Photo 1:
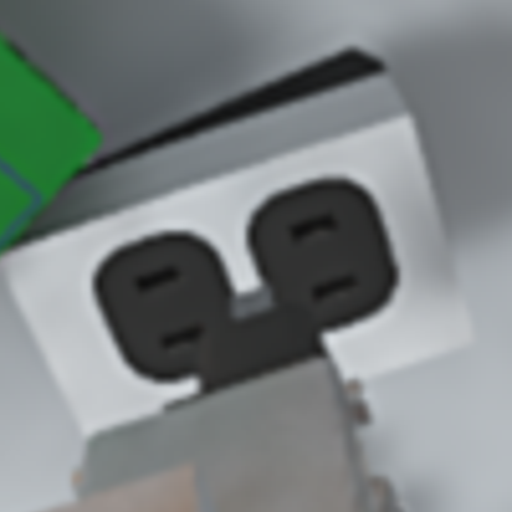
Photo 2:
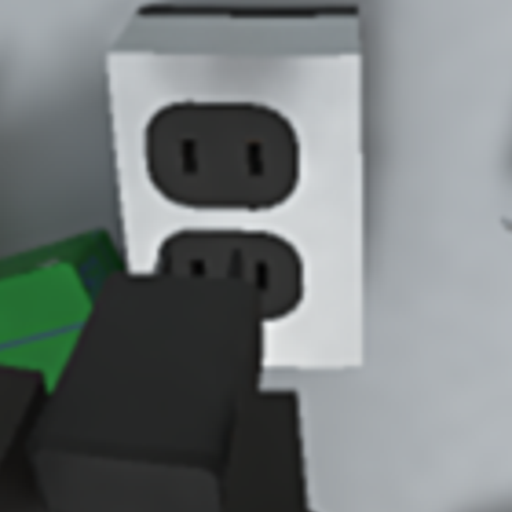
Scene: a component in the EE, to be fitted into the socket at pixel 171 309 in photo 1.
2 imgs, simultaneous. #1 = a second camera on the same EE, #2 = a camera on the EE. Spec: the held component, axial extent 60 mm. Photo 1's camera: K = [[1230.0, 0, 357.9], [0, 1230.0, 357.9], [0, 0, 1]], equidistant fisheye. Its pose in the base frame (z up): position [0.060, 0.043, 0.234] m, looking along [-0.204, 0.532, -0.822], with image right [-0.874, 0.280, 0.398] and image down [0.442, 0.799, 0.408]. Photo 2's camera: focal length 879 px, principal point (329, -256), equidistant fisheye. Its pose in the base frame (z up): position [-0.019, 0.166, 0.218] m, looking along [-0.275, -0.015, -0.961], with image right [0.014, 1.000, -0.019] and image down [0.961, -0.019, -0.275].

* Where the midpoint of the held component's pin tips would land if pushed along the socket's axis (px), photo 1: (256, 272)
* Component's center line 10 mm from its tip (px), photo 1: (269, 355)
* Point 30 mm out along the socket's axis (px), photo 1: (173, 402)
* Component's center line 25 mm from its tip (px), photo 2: (177, 343)
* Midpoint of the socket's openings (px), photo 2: (230, 276)
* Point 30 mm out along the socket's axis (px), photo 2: (210, 367)
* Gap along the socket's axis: 18.8 mm
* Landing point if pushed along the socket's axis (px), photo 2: (216, 210)
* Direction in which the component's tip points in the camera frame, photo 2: [0.03, 0.01, 1.00]
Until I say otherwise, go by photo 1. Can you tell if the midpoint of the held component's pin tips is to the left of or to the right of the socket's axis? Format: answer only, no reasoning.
Right
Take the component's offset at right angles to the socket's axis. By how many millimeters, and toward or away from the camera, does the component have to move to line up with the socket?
6.0 mm away from the camera.
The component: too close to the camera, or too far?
Too close
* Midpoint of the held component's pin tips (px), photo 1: (264, 325)
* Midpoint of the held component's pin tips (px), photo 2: (202, 260)
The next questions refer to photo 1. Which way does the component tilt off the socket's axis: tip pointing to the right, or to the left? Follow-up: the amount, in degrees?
0.7 degrees left
